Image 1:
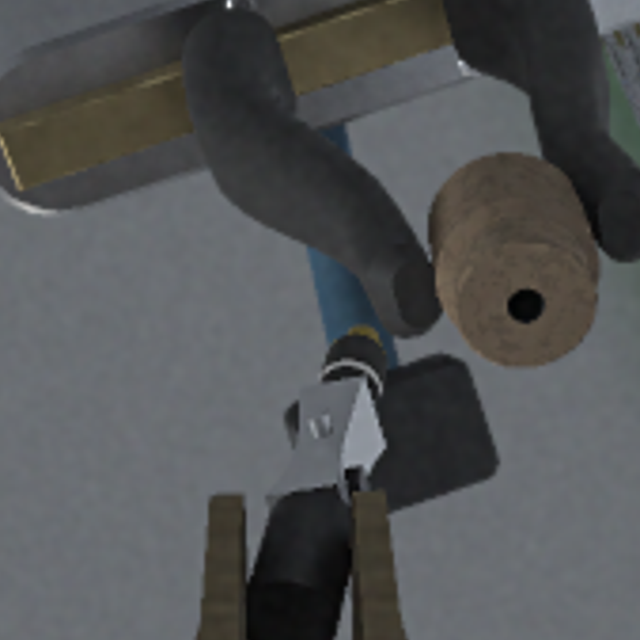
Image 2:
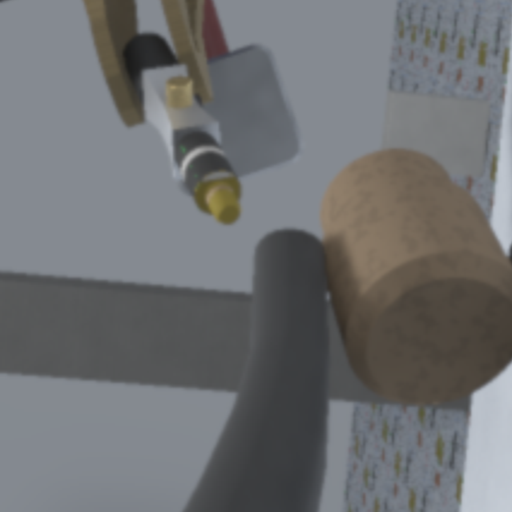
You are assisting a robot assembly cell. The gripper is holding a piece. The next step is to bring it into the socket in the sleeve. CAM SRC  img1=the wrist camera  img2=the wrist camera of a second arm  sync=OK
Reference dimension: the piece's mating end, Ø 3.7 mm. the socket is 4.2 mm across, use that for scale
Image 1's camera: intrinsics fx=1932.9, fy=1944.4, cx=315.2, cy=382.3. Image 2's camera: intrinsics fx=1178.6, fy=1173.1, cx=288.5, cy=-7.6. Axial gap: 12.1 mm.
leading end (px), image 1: (363,336)
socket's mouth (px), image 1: (526,305)
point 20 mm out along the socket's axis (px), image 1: (548,389)
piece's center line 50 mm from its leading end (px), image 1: (293,603)
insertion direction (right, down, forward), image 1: [-0.02, -0.47, 0.88]
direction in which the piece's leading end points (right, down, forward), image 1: [0.14, -0.47, 0.87]
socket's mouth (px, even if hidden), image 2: (387,206)
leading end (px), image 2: (229,215)
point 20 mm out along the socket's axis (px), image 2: (352,123)
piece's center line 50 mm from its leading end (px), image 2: (150,61)
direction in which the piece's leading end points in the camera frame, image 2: [0.31, 0.35, -0.89]
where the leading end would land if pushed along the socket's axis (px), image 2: (240,272)
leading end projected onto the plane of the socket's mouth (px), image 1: (359,288)
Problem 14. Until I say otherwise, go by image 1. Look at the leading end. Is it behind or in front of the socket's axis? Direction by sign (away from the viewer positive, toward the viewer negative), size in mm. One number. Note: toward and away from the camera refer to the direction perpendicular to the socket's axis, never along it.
-5.9
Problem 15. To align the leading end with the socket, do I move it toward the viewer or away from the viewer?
away
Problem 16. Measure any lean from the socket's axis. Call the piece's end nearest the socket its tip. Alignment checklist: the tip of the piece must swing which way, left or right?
left
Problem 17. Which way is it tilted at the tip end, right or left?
right
